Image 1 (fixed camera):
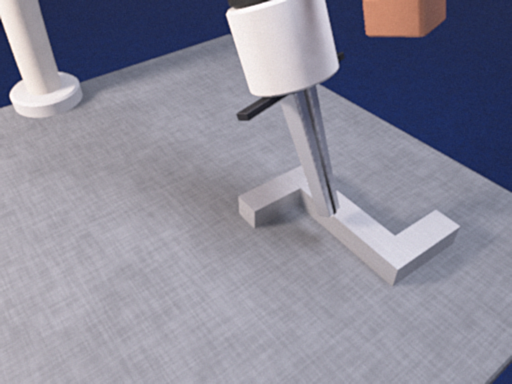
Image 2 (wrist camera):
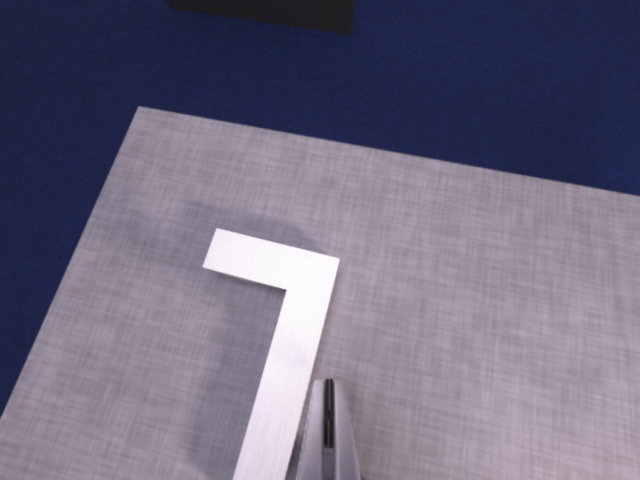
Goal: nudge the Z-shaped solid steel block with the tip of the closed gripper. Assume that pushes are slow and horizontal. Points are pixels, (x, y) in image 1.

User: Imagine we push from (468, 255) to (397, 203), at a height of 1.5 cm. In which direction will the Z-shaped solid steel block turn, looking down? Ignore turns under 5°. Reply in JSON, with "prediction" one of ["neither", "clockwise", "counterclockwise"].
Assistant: {"prediction": "counterclockwise"}
